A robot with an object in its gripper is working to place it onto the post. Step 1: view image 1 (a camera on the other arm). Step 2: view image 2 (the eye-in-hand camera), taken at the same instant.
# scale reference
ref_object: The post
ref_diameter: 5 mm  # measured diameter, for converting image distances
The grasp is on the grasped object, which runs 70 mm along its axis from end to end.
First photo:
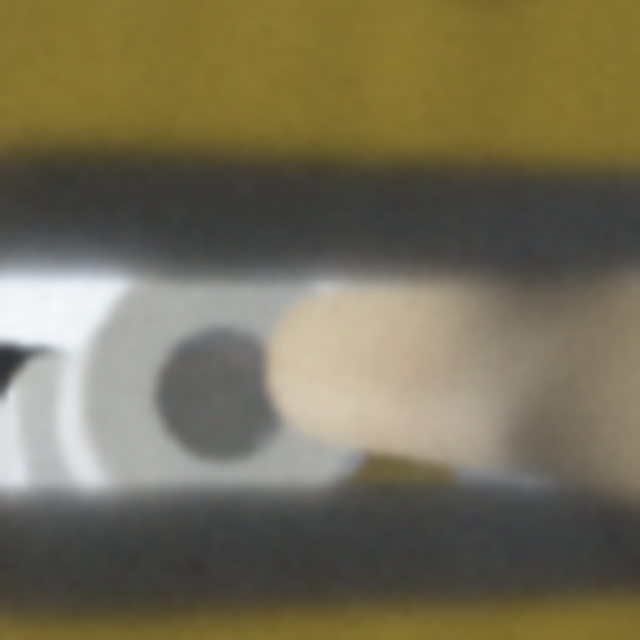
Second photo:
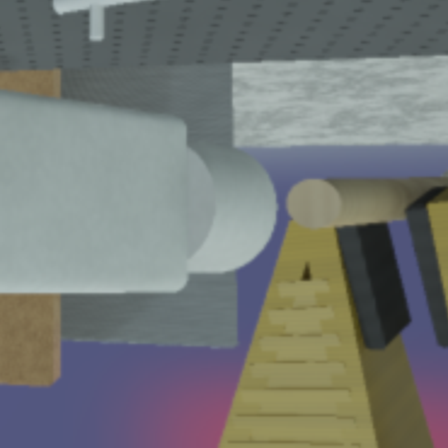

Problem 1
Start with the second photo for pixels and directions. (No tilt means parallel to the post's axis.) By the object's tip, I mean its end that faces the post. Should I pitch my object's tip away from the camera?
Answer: Yes.
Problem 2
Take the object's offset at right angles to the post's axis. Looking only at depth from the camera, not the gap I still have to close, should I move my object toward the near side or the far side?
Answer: Toward the near side.
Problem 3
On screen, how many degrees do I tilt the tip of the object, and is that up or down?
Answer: 4°, up
